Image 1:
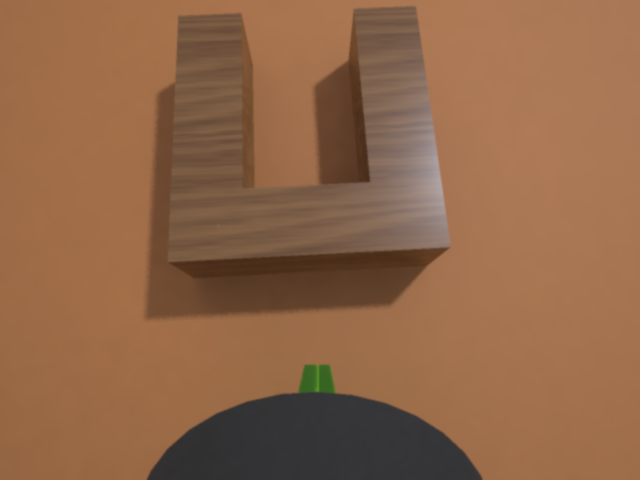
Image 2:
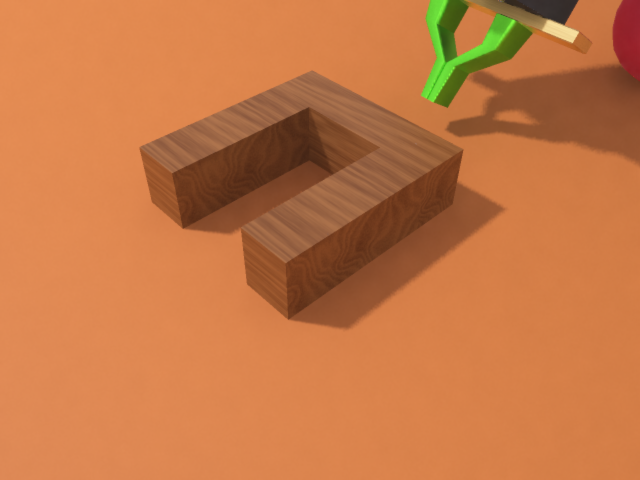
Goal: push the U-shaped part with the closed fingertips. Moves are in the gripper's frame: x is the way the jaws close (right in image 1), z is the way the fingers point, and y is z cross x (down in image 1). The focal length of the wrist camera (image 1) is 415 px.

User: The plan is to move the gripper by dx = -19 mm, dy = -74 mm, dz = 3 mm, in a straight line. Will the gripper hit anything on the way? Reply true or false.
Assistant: false
